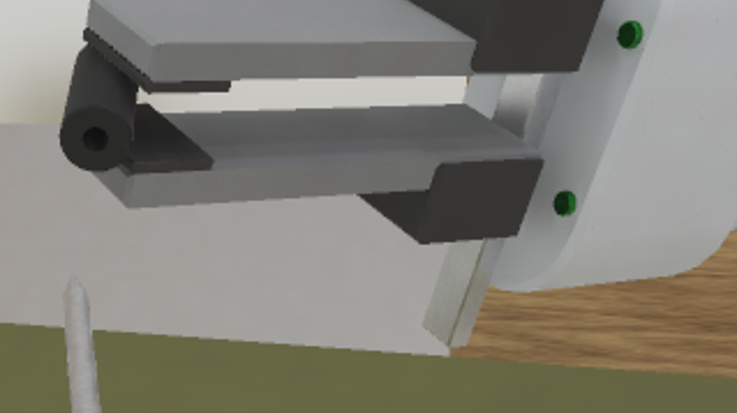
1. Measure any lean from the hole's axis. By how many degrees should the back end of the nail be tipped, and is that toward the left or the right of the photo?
8°, toward the left.
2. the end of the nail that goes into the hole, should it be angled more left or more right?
right
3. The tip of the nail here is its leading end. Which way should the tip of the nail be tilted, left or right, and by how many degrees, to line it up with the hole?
Right, 8 degrees
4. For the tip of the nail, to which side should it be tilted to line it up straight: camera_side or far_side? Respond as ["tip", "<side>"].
["tip", "far_side"]
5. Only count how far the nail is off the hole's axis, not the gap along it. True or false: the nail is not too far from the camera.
True
